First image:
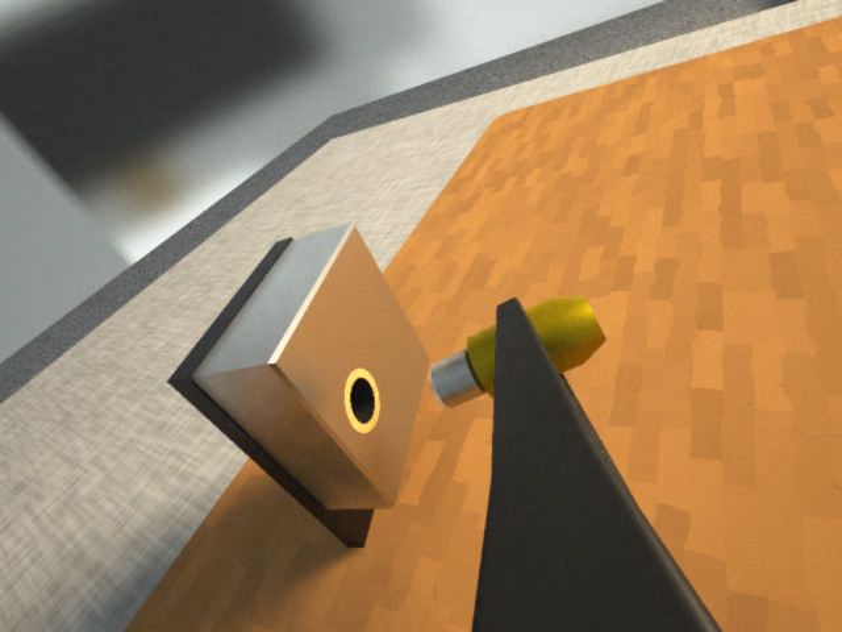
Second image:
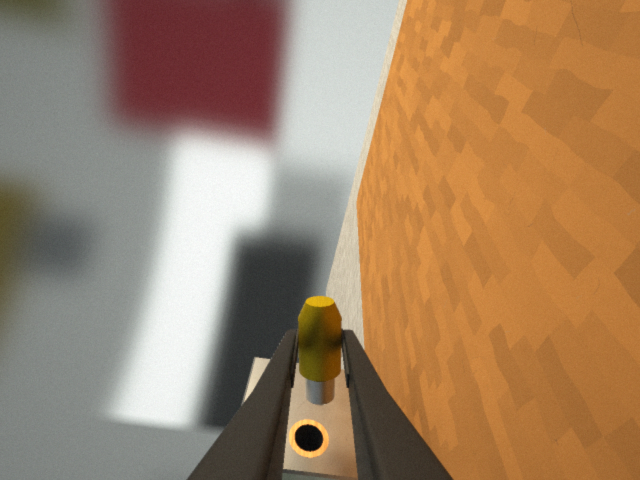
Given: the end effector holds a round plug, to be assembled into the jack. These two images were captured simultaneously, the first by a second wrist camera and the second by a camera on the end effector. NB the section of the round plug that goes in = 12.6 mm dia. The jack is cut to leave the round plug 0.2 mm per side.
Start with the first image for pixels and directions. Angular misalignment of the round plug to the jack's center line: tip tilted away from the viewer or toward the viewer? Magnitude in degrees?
Toward, 1 degree
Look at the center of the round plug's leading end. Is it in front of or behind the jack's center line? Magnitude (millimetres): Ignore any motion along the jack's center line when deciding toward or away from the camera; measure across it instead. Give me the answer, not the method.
Behind, 2.5 mm
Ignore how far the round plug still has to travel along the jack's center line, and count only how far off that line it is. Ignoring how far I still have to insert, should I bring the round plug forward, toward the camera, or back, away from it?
I should bring it forward.
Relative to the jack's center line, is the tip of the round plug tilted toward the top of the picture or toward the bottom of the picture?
Down
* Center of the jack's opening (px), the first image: (362, 400)
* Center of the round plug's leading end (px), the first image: (436, 388)
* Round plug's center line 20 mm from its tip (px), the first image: (504, 358)
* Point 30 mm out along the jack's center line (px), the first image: (462, 387)
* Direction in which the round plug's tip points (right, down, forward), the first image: [-0.84, 0.43, 0.32]
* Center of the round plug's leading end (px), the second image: (320, 398)
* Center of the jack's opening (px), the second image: (308, 437)
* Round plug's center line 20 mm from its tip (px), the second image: (320, 355)
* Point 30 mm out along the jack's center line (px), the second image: (319, 388)
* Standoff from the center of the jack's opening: 21.9 mm
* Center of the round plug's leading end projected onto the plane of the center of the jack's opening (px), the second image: (312, 433)
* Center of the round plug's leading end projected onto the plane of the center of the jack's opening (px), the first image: (367, 397)
